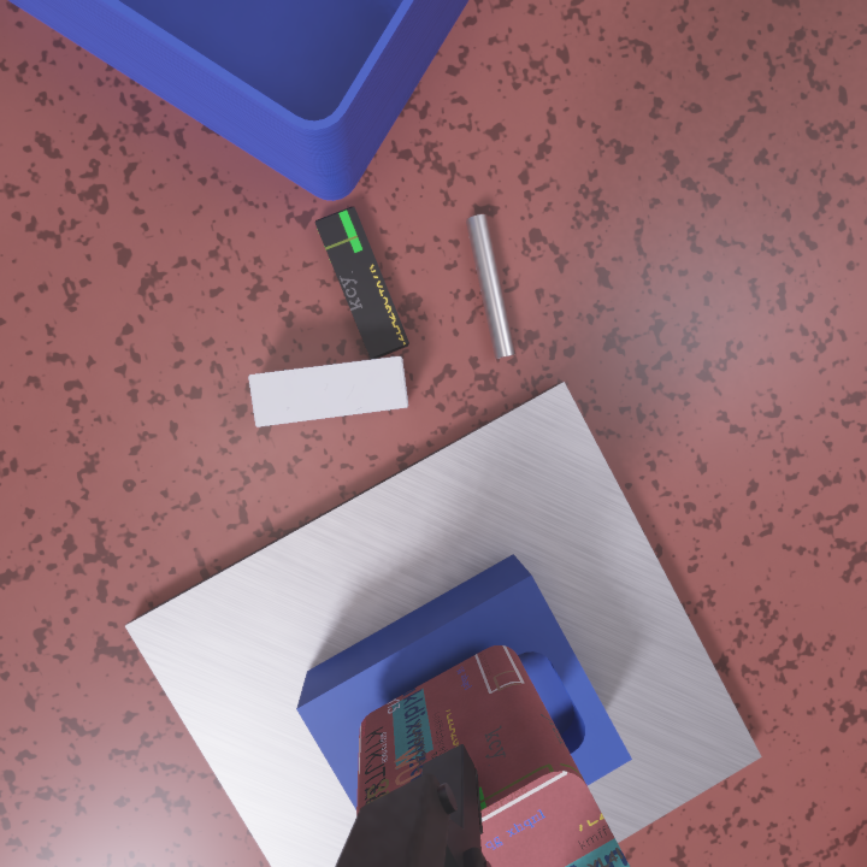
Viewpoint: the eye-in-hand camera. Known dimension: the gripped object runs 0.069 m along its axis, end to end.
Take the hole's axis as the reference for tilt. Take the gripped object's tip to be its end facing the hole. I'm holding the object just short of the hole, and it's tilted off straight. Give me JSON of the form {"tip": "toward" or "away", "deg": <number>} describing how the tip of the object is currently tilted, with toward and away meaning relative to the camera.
{"tip": "toward", "deg": 2}
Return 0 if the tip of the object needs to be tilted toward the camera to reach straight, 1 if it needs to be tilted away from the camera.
1
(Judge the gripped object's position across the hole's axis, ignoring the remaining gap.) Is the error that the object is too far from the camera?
No
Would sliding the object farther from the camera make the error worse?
No
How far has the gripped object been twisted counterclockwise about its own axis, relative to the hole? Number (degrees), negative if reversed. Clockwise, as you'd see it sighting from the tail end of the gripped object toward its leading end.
-1
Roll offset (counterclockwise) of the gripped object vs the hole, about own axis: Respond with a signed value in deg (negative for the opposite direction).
-1
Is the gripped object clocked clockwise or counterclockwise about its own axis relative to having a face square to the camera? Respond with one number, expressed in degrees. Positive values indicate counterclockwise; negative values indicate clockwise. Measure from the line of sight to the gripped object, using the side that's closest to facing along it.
14
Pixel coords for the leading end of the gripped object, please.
(456, 728)
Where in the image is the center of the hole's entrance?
(492, 735)
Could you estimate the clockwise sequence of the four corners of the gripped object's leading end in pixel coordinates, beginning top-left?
(350, 723), (507, 636), (558, 732), (405, 818)
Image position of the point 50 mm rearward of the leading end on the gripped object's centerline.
(482, 833)
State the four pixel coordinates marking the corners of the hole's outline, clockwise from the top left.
(387, 730), (540, 642), (594, 740), (444, 828)
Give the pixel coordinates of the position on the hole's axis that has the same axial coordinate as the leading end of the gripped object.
(497, 750)
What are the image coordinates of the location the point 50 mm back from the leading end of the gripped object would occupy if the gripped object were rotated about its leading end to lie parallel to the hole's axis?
(479, 827)
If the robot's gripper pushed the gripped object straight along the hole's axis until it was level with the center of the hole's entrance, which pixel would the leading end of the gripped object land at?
(453, 714)
